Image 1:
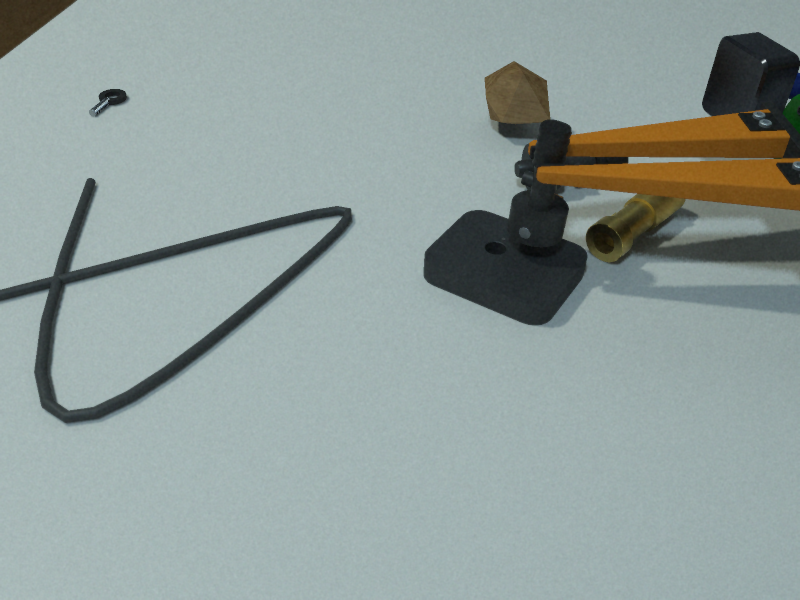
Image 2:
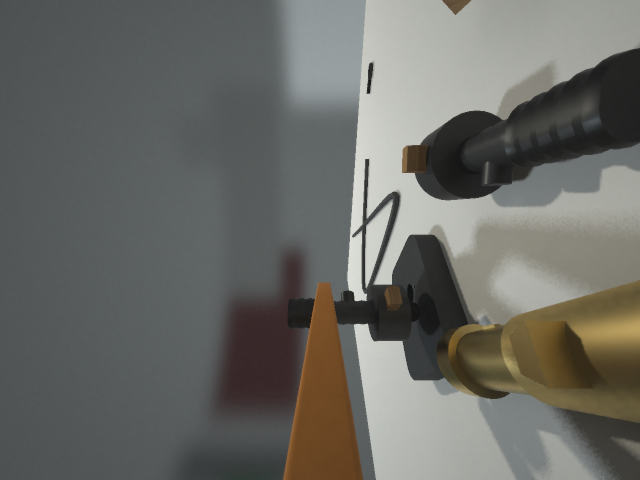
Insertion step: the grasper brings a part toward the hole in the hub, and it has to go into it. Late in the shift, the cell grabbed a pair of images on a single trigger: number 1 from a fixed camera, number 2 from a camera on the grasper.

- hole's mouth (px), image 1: [495, 247]
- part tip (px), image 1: [532, 243]
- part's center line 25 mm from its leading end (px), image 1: [540, 201]
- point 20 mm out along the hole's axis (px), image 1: [500, 214]
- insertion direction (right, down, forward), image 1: [-0.03, 0.76, 0.65]
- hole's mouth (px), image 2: [409, 293]
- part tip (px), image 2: [416, 311]
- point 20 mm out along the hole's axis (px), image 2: [375, 293]
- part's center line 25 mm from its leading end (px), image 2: [367, 312]
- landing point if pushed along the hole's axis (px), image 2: [421, 311]
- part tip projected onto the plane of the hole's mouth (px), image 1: [531, 247]

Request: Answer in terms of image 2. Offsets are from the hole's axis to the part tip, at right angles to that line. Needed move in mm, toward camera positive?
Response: -15.4 mm

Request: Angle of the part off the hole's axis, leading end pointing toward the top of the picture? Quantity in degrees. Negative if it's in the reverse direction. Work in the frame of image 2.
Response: +1

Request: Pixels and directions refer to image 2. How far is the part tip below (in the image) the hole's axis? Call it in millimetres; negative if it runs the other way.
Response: +9.6

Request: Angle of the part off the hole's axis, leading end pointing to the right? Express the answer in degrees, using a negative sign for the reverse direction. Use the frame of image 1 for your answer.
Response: -2

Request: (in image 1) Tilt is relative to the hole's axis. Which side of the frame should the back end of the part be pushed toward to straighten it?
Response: Left
